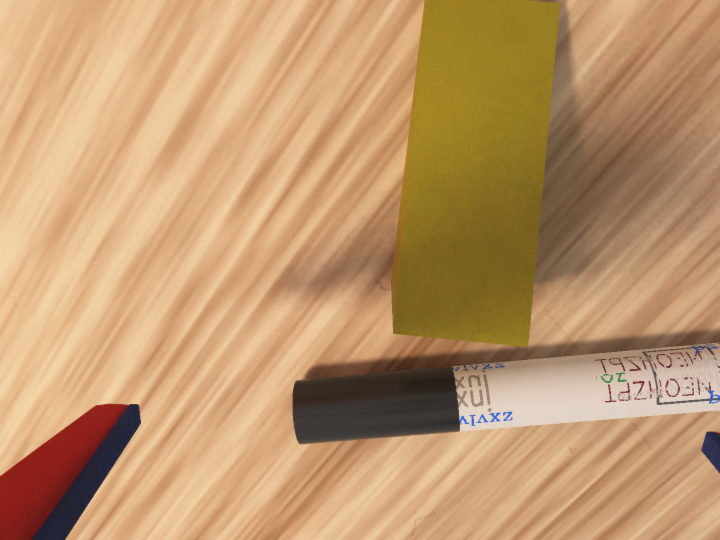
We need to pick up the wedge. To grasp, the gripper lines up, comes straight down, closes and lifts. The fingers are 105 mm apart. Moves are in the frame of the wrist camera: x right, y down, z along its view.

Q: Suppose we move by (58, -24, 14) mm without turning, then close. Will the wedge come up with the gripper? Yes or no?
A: No

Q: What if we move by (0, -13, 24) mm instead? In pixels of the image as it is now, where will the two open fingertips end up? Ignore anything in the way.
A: (180, 329) and (639, 349)
